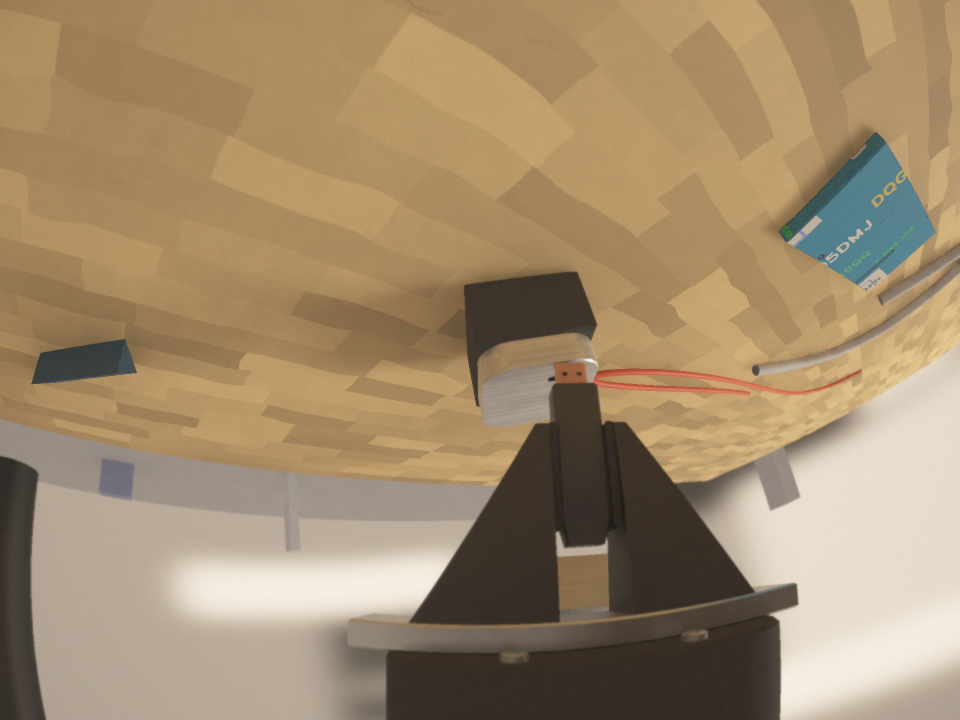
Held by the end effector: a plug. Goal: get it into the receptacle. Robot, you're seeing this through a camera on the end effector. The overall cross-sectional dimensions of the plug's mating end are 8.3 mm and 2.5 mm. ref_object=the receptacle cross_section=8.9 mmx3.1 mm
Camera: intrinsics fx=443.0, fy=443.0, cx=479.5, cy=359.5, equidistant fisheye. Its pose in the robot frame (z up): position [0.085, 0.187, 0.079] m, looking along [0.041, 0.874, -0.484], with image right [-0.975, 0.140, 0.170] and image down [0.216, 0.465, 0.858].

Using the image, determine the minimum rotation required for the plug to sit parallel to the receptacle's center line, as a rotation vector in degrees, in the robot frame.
[-1, -10, 0]

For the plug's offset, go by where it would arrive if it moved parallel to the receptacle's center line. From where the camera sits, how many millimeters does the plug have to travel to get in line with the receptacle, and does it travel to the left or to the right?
2.7 mm, to the left

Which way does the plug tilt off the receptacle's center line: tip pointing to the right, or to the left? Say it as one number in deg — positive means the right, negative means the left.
10

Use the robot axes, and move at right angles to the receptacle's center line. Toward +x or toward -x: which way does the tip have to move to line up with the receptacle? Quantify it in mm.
+x, 1.4 mm

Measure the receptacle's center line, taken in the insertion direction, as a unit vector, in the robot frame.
[0.00, 0.00, -1.00]

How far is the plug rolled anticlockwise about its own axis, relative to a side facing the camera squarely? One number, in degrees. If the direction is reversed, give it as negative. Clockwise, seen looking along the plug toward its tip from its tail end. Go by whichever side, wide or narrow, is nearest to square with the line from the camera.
-13

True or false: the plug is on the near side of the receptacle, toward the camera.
True

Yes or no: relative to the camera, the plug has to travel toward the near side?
No

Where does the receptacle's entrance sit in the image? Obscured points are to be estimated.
[562, 377]

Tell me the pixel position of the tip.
[569, 364]

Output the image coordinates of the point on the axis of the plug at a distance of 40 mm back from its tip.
[583, 523]

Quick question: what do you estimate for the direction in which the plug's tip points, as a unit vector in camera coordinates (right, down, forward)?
[0.00, -0.88, 0.48]

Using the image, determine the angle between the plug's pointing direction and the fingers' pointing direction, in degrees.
0 deg

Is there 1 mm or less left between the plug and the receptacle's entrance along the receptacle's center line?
yes

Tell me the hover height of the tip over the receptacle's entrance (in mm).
0.8 mm

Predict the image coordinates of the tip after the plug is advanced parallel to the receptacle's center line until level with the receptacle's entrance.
[569, 361]
